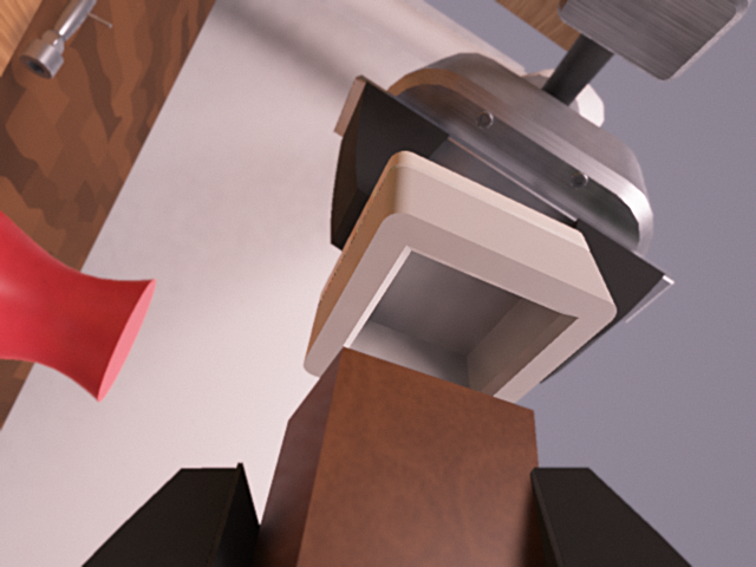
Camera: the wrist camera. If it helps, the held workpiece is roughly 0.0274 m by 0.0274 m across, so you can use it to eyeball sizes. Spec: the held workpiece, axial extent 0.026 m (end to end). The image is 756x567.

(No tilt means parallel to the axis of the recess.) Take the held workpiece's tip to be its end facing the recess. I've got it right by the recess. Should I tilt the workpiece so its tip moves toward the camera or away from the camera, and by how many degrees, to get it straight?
Tip away from the camera, 9°
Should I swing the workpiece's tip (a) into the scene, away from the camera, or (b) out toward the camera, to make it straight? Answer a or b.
a
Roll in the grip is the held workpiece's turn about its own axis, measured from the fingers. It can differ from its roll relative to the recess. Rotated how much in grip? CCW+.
-24°
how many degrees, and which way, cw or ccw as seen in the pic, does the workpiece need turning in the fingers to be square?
24° ccw
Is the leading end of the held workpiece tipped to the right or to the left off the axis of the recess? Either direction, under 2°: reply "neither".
right
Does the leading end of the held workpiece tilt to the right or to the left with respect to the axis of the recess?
right
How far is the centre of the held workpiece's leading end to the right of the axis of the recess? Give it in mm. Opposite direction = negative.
-8
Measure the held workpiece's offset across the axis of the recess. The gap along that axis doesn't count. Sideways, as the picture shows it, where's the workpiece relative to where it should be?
Too far left
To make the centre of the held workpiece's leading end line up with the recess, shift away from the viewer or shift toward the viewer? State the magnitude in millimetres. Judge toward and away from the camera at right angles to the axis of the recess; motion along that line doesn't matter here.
away, 10 mm
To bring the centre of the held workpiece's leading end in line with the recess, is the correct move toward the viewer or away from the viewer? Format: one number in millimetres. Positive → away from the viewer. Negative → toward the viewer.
10
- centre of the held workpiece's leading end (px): [398, 415]
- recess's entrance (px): [445, 342]
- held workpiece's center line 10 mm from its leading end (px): [390, 485]
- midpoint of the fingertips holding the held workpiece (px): [384, 501]
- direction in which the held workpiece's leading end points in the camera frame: [0.13, -0.77, 0.63]
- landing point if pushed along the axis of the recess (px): [402, 306]
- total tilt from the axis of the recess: 10°
